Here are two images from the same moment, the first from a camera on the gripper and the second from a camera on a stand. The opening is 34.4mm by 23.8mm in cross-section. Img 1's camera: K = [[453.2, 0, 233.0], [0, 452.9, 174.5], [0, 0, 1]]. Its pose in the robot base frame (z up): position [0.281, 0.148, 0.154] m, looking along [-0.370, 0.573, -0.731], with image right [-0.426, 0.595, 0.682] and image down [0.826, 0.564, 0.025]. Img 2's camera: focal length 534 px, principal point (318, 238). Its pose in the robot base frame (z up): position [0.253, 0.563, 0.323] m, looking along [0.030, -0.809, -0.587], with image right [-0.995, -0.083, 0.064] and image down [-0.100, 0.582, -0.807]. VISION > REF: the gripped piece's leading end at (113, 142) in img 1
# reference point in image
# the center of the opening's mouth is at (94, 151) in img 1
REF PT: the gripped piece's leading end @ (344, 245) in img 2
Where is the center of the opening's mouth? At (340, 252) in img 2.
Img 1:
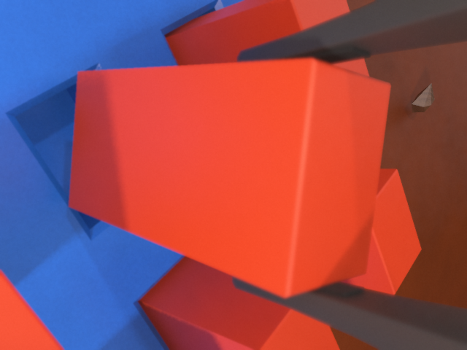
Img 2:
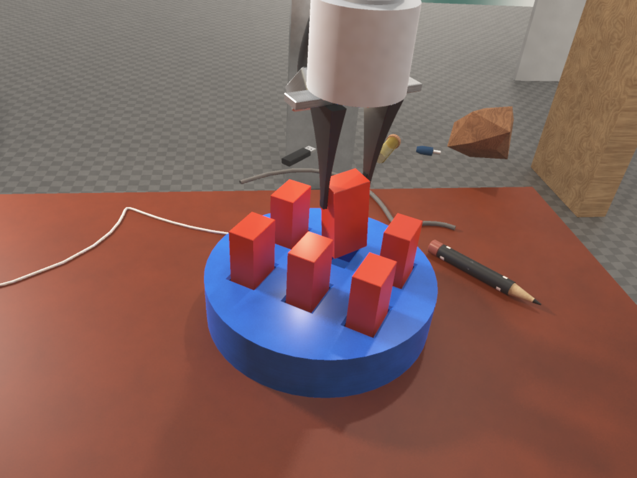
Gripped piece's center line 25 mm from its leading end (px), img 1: (171, 152)
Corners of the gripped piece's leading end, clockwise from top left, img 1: (78, 73), (152, 86), (142, 201), (69, 204)
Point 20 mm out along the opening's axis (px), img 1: (134, 150)
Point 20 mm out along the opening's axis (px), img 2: (342, 233)
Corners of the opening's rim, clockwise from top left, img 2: (336, 237), (360, 246), (344, 267), (319, 258)
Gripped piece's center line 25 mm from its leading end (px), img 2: (344, 223)
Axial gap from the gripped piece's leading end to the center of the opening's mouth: 7.3 mm
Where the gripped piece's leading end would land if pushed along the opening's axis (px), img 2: (343, 252)
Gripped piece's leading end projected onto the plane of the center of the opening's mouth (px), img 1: (99, 143)
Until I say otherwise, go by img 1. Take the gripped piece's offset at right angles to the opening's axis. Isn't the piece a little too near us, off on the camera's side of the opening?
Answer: No
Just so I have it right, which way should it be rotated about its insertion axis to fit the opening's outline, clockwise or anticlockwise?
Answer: Anticlockwise
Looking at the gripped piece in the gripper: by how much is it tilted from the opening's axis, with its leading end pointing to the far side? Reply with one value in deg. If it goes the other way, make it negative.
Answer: -1
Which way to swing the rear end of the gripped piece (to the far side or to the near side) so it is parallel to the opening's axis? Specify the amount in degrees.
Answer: 1° to the near side
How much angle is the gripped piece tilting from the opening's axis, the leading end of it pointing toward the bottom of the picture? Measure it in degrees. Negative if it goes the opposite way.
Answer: -7
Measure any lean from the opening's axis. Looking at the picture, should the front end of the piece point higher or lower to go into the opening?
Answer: lower
